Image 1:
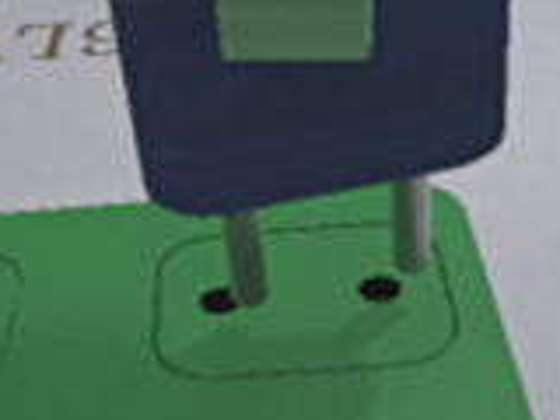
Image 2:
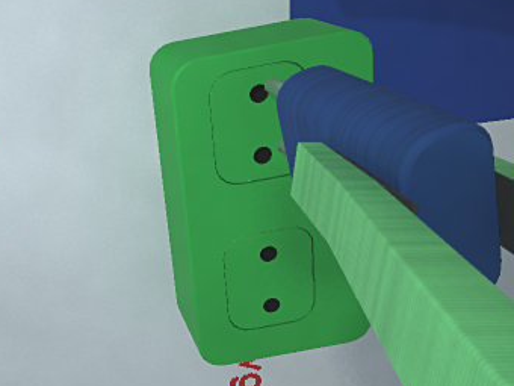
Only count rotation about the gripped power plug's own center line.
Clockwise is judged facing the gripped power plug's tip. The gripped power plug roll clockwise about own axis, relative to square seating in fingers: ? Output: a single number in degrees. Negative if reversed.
+19
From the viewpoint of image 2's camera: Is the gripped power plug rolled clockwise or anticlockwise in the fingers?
Anticlockwise
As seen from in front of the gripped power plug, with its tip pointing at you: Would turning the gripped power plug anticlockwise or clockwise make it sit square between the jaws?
Anticlockwise
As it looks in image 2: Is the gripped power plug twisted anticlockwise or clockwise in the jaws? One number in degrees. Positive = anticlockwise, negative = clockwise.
+19
